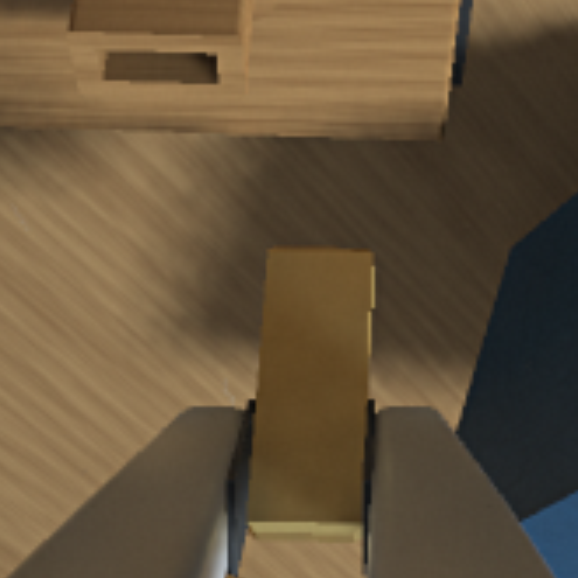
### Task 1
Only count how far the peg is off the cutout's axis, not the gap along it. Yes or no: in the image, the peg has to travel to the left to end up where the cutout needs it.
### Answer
Yes
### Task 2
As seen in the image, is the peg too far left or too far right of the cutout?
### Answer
Too far right
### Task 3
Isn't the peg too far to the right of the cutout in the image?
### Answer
Yes
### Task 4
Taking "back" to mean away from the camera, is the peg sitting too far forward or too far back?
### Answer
too far back
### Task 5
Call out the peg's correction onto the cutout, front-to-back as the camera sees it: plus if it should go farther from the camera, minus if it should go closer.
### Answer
-18.6 mm
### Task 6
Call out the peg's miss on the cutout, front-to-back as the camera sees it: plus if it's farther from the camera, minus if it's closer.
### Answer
+18.6 mm
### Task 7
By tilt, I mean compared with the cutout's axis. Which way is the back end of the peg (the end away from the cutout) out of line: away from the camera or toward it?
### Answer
Away from the camera
